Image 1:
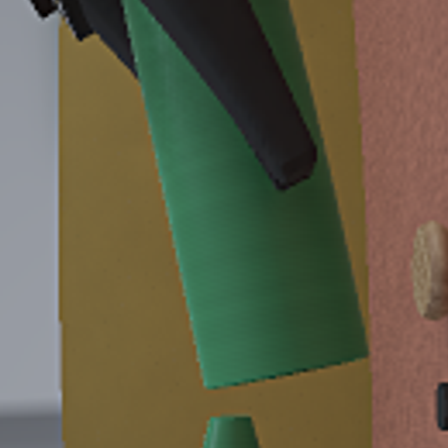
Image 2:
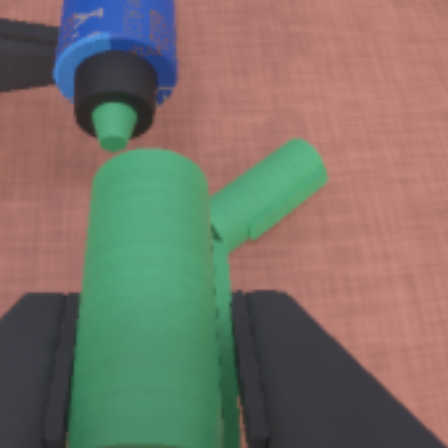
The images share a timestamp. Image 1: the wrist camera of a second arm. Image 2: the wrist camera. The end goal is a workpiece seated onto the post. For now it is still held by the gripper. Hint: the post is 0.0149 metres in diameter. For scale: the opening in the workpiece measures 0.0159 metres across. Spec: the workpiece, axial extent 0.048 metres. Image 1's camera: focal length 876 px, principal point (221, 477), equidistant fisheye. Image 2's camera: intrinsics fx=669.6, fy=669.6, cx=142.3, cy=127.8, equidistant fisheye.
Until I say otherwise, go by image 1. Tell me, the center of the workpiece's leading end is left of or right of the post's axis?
Right
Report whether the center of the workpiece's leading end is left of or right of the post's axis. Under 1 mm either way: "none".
Right
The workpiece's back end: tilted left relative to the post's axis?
Yes
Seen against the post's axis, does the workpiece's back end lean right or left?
Left
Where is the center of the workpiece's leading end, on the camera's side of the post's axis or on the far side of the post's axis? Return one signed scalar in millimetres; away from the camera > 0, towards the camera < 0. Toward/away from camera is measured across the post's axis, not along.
6.1
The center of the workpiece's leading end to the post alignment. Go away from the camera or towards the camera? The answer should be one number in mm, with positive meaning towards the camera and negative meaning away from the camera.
6.1
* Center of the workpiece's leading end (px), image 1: (287, 372)
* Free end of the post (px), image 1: (230, 416)
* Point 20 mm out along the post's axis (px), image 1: (227, 232)
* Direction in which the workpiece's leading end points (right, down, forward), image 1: [0.21, 0.97, 0.13]
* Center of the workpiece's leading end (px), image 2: (150, 190)
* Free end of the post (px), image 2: (113, 144)
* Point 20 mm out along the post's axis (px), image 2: (109, 254)
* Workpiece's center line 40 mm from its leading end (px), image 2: (145, 414)
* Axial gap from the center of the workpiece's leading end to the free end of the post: 4.6 mm
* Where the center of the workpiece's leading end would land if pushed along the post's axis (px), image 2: (150, 167)
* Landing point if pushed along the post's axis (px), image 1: (288, 413)
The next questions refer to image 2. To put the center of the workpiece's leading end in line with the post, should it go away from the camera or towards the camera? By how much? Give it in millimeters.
Towards, 6.4 mm
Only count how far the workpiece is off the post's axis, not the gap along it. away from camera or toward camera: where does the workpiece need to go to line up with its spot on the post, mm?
toward camera, 6.4 mm
